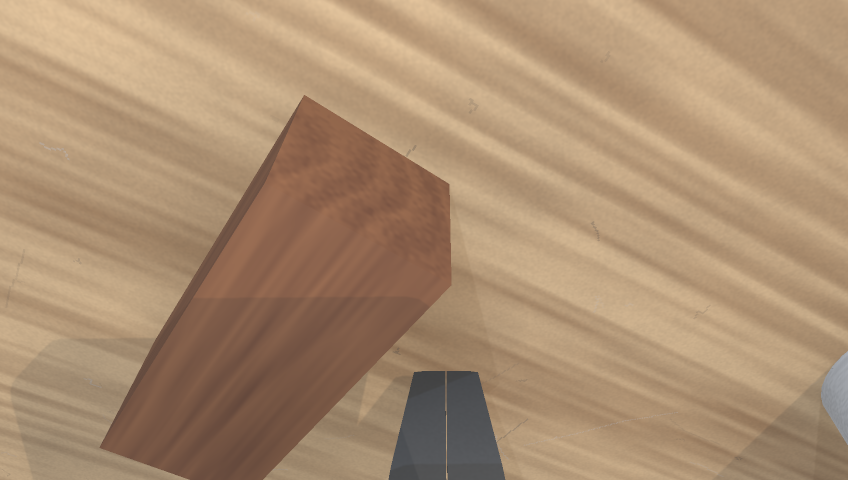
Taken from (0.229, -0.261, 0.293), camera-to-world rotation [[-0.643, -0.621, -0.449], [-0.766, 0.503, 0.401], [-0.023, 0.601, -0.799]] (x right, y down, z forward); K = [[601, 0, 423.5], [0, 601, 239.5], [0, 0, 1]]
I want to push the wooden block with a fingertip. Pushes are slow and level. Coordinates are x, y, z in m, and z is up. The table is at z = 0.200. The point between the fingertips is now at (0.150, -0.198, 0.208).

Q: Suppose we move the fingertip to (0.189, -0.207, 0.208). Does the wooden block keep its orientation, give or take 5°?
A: No.

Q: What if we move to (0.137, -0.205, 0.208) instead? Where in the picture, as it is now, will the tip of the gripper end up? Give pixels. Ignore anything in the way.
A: (505, 396)
